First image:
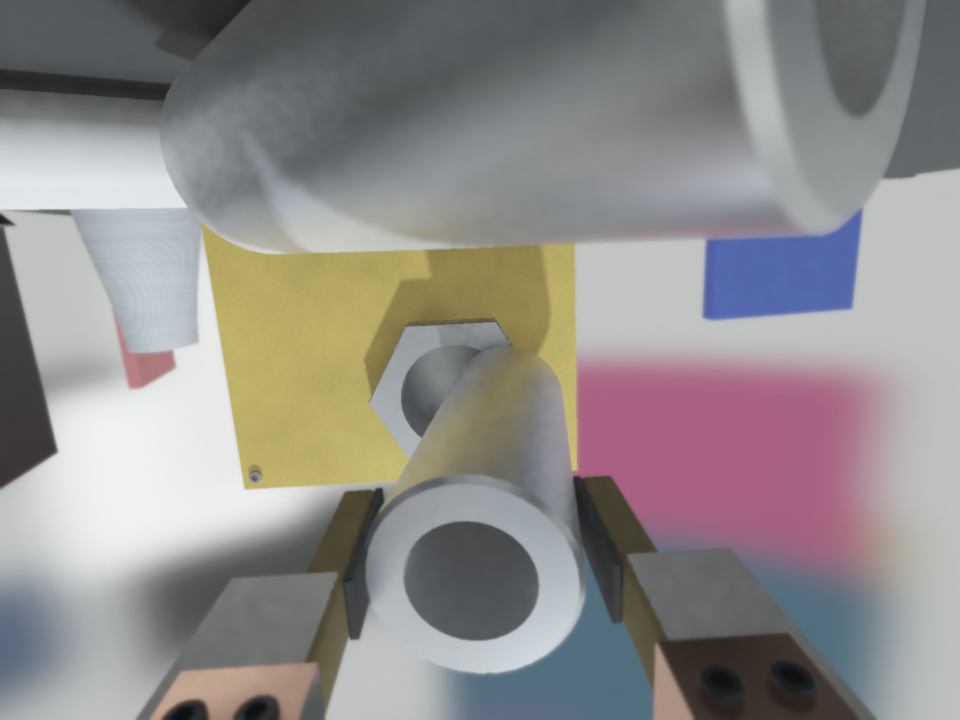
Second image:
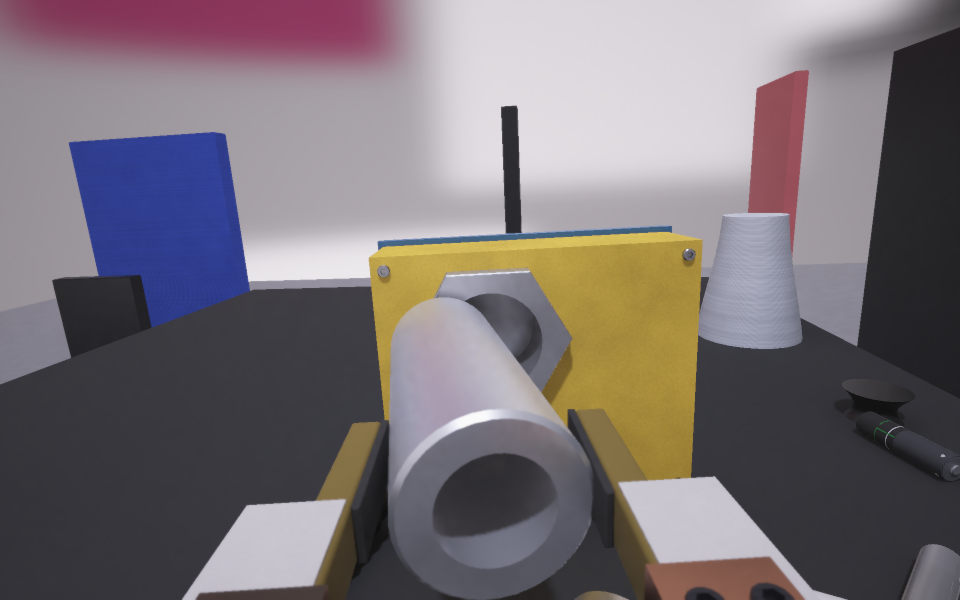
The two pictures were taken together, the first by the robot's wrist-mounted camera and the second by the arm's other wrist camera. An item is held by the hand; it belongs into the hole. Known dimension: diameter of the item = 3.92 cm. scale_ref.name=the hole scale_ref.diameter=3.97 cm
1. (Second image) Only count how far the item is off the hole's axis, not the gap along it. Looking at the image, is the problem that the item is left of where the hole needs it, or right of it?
It's left of it.
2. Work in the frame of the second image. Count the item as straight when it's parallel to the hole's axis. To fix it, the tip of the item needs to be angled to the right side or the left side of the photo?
It needs to be angled to the right side.
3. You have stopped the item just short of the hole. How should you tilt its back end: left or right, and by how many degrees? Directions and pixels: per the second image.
Left, 8.1°
